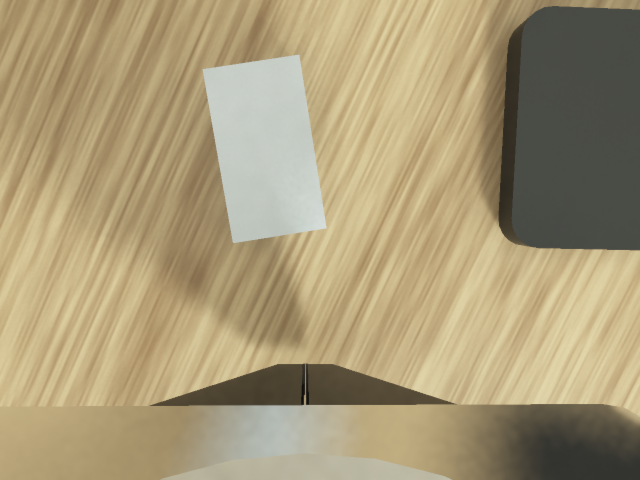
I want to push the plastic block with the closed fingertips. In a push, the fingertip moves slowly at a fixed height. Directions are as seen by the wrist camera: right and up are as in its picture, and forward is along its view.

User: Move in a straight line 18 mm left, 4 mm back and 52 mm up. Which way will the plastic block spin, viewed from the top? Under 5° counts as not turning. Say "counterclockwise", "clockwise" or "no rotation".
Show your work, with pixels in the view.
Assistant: The push goes from (305, 379) to (242, 202).
In the view, it goes mostly up.
The center of mass is at (267, 153).
The push's line passes left of the center of mass.
Pushing up, left of the center of mass, turns it clockwise.
Answer: clockwise
